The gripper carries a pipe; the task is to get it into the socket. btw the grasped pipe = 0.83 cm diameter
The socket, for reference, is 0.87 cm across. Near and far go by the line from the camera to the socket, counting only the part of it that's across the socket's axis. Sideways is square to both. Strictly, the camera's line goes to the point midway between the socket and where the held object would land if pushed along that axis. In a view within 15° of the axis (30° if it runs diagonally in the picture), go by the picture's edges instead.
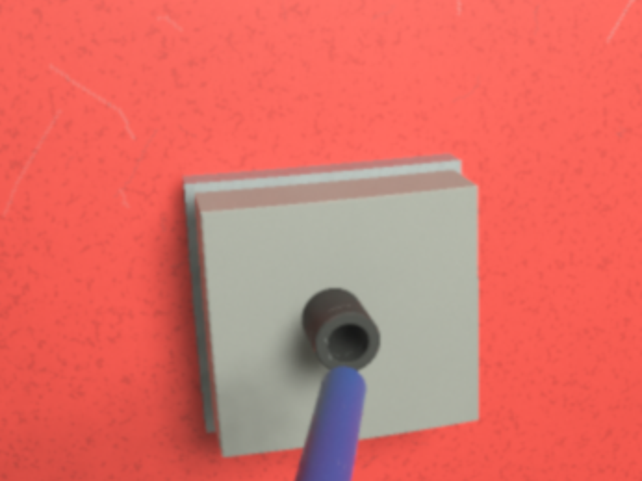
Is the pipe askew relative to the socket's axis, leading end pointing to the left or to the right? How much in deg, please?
right, 15 degrees

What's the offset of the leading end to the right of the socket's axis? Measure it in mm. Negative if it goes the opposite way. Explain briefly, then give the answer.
Leading end at [343, 387], socket at [348, 343]
Gap along the axis ≈ 21.0 mm
Pushed straight in, it lands at [320, 343]
Its miss has a component of 24.7 px to the left
Scale that way ≈ 4.91 px/mm
Offset = 24.7 / 4.91 = 5.0 mm
So: -5.0

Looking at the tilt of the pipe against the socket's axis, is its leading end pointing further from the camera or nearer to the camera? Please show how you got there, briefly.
Leading end at [343, 387]
30 mm back along its center line: [327, 461]
If it were straight, that would be at [387, 466]
The difference has a component of 28.4 px nearer to the camera
At about 5.31 px/mm, that's 28.4 / 5.31 = 5.3 mm
Its rear end leans asin(5.3 / 30) = 10° that way, so its leading end points further from the camera
So: further

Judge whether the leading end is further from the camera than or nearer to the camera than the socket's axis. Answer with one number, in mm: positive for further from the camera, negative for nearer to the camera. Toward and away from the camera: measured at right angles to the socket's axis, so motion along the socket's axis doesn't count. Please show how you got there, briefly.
Leading end at [343, 387], socket at [348, 343]
Gap along the axis ≈ 21.0 mm
Pushed straight in, it lands at [320, 343]
Its miss has a component of 13.5 px nearer to the camera
Scale that way ≈ 4.39 px/mm
Offset = 13.5 / 4.39 = 3.1 mm
So: -3.1
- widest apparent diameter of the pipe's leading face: 46 px
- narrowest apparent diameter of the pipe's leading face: 41 px
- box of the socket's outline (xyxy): [327, 324, 369, 363]
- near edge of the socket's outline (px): [339, 327]
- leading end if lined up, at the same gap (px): [374, 386]
